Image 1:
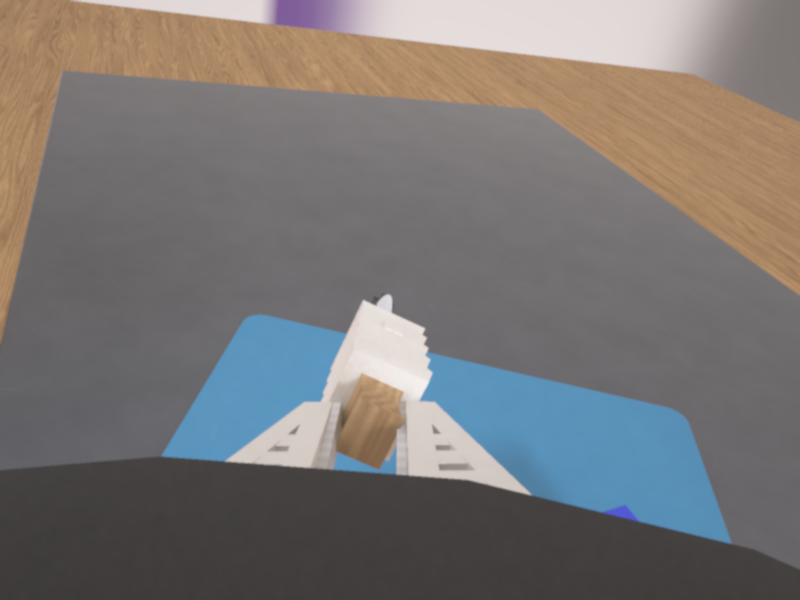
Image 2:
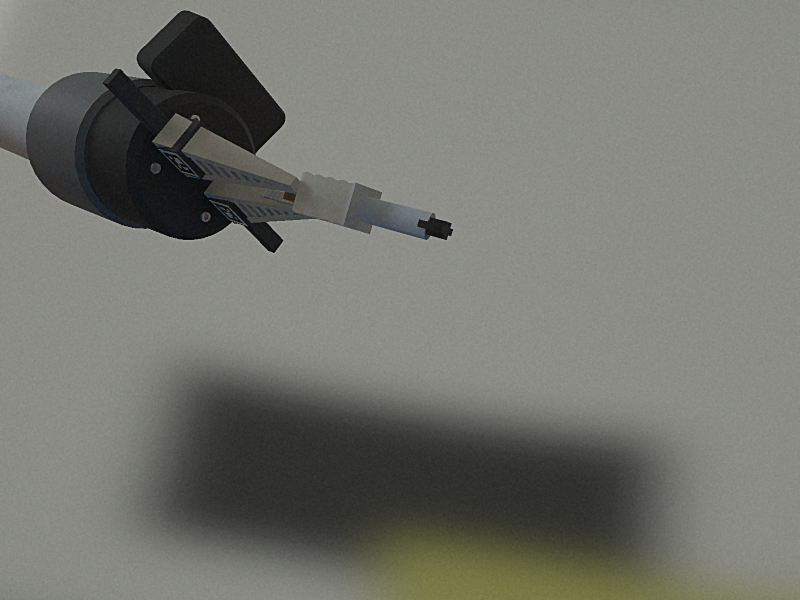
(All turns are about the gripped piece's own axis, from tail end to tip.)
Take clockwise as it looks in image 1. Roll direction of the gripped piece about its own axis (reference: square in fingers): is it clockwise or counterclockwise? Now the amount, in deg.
Clockwise, 25°

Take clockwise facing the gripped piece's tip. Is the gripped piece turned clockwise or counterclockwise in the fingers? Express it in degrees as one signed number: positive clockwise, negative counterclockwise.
-25

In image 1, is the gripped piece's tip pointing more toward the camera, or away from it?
Away

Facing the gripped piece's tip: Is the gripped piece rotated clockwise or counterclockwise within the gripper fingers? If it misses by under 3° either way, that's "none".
Counterclockwise

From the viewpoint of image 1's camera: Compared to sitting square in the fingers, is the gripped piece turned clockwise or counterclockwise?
Clockwise
